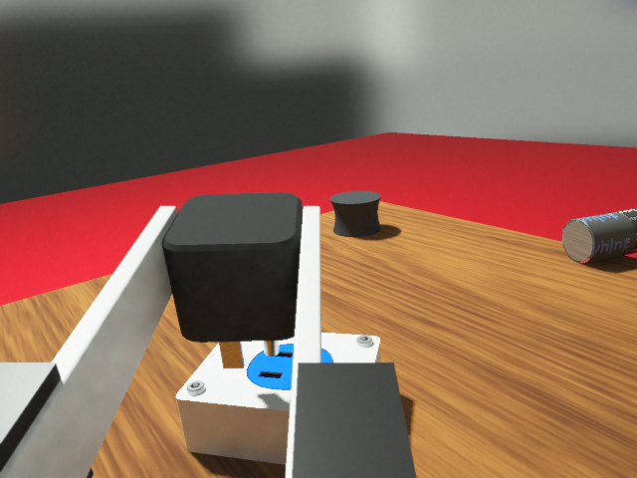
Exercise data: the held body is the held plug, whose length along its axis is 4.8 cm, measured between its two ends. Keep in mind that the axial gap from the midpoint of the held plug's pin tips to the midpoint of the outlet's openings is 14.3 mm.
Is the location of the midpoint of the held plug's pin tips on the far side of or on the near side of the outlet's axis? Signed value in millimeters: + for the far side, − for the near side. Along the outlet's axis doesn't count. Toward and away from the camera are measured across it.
-12.0

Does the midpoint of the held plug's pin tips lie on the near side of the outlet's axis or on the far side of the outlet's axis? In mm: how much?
near side, 12.0 mm

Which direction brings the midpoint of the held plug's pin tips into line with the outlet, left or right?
right

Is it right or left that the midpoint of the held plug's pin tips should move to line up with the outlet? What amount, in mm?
right, 11.6 mm

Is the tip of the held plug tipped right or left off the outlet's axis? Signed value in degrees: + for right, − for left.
-1

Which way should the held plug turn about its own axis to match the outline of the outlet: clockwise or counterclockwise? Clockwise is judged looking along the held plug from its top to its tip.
clockwise

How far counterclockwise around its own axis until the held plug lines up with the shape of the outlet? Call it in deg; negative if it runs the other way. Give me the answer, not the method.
-14

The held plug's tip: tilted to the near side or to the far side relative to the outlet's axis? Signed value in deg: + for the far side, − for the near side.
11

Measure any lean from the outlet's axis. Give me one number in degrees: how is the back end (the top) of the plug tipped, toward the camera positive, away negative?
+11°

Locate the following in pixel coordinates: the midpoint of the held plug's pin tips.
(253, 353)

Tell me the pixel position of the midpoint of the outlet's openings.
(290, 365)

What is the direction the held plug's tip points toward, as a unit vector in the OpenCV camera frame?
[0.03, 0.87, 0.49]

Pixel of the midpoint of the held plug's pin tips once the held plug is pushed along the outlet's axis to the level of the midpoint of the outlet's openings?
(258, 391)

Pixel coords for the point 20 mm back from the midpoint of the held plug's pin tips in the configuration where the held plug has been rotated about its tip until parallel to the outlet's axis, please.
(245, 295)
